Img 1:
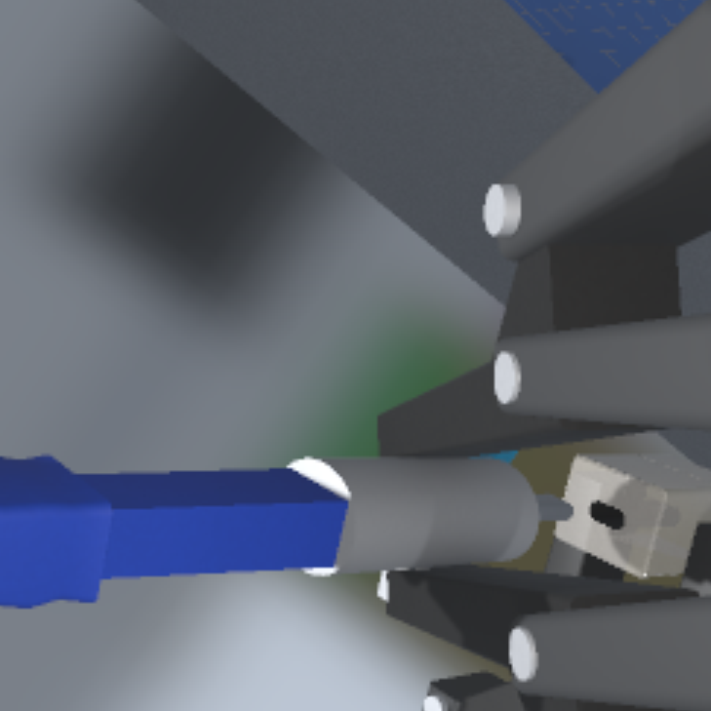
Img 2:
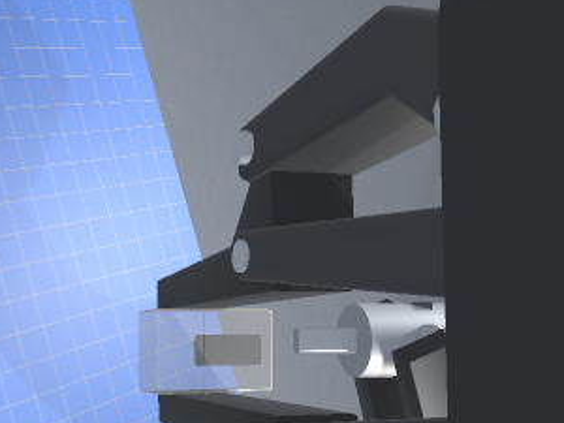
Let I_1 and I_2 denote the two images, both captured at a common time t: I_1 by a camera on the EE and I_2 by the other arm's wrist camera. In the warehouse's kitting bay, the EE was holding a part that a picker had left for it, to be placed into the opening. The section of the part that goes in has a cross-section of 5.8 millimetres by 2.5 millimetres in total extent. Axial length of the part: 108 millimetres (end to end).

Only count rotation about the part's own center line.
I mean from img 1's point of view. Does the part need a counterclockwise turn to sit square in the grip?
yes

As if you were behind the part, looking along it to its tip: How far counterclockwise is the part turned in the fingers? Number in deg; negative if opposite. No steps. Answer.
-23

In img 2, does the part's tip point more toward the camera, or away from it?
toward

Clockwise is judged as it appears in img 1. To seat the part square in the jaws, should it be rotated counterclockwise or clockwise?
counterclockwise

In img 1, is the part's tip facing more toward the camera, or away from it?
away
